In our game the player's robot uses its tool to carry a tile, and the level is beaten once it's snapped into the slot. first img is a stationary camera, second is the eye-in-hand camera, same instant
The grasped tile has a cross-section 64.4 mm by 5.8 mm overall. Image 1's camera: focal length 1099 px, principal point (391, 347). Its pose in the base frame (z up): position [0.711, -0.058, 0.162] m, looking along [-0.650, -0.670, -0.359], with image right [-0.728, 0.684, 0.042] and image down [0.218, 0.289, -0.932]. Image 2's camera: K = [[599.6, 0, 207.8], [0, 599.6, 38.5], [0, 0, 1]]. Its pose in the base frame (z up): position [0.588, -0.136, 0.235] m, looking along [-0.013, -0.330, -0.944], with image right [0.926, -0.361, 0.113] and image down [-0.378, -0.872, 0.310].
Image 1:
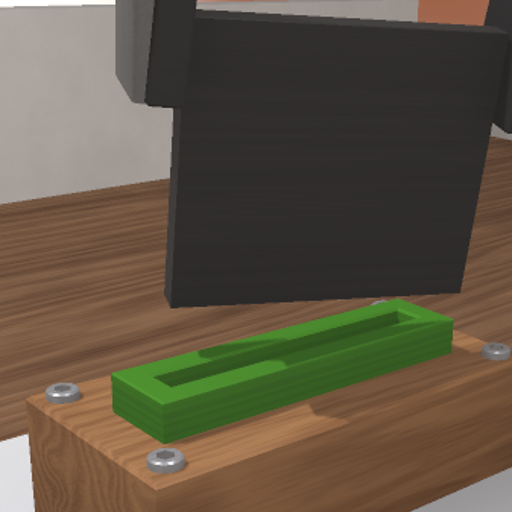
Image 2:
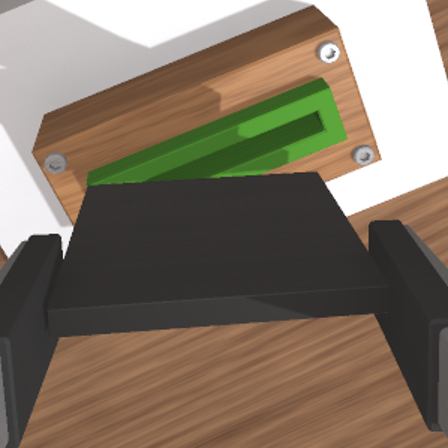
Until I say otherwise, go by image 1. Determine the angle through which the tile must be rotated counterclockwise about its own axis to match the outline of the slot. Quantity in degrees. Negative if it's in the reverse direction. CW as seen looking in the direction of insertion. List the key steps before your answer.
Across its leading end, its midline runs from (167, 302) to (454, 287)
Matched to the slot, that would run from (189, 327) to (426, 267)
So it's rolled about 20° clockwise
Final answer: 20
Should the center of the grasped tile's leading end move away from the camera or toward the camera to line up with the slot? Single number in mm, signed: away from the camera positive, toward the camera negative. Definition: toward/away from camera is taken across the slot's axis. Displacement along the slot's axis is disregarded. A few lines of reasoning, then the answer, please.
Image 1: leading end at (318, 294), slot at (296, 343)
Image 2: leading end at (204, 187), slot at (219, 163)
Let g be the gap along the axis, d the offset away from image 1's camera, and s the offset to the right in image 1
s ≈ 4.6 mm
In image 1 it looks 10.3 mm out along the axis: 0.93 g + 0.36 d = 10.3
In image 2 it looks 5.5 mm out along the axis: 0.51 g + 0.74 d - 0.44 s = 5.5
Solving: g = 9.7 mm, d = 3.5 mm
Final answer: -3.5
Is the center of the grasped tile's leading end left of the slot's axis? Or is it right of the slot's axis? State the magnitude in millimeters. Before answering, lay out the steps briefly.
Leading end at (318, 294), slot at (296, 343)
Gap along the axis ≈ 9.7 mm
Pushed straight in, it lands at (318, 337)
Its miss has a component of 21.7 px right
Scale that way ≈ 4.71 px/mm
Offset = 21.7 / 4.71 = 4.6 mm
Final answer: Right, 4.6 mm
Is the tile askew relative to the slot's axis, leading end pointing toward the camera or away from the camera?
Away
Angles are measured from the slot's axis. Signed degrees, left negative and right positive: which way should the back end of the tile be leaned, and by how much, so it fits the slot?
-5°
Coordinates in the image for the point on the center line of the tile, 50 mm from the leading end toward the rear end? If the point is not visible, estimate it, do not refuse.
(347, 59)
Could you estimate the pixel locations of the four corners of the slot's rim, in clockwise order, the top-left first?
(152, 374), (397, 308), (418, 316), (172, 385)
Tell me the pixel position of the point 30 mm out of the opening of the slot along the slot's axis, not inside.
(297, 204)
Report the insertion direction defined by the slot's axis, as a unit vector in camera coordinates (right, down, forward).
[-0.04, 0.93, 0.36]
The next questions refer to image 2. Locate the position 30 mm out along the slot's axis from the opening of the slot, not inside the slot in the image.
(234, 223)
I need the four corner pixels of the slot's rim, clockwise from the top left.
(111, 195), (318, 111), (325, 131), (121, 213)
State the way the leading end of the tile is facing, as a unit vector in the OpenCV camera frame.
[-0.06, -0.16, 0.98]
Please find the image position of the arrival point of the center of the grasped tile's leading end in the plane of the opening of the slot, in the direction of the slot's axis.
(200, 169)
